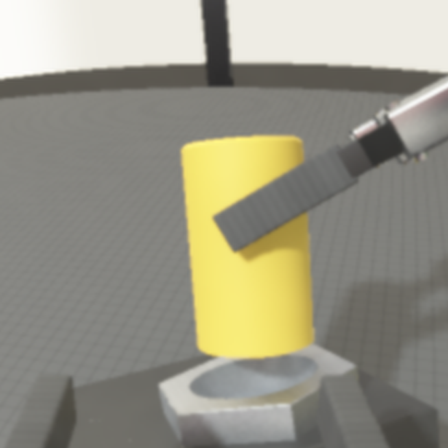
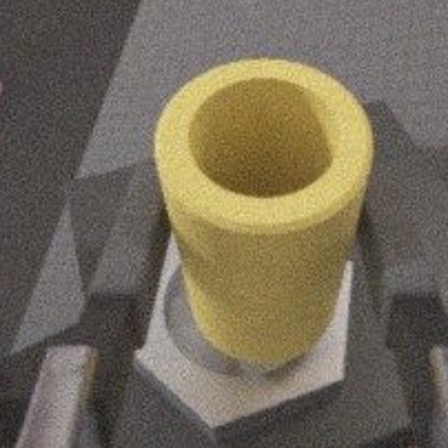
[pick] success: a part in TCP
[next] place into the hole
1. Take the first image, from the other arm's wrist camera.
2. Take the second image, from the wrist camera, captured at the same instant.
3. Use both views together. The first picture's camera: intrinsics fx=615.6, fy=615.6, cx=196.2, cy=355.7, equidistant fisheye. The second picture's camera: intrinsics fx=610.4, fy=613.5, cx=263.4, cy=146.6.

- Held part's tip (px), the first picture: (255, 341)
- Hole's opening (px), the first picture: (253, 375)
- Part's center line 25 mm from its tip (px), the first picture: (251, 268)
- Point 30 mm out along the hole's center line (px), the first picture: (237, 287)
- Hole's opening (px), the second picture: (241, 299)
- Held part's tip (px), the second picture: (263, 289)
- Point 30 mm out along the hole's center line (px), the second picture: (237, 237)
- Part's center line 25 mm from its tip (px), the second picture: (263, 244)
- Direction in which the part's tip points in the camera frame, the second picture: [0.00, 0.60, 0.80]
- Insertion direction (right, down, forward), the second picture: [0.00, 0.69, 0.73]
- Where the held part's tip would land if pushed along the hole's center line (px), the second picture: (263, 307)
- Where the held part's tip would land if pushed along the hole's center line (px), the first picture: (260, 368)
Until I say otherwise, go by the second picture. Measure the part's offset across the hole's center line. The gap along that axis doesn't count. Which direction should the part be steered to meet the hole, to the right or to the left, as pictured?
It should be steered to the left.
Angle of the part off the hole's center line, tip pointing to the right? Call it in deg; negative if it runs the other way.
0.2
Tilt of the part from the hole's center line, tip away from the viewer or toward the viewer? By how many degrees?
Away, 6.5°
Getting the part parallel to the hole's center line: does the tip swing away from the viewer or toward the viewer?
Toward
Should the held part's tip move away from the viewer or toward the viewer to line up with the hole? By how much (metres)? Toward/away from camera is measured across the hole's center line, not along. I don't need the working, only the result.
Away, 0.0026 m
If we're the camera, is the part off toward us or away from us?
toward us
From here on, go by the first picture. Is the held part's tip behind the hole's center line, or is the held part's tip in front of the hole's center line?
Behind
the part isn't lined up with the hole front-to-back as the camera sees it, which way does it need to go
forward, toward the camera
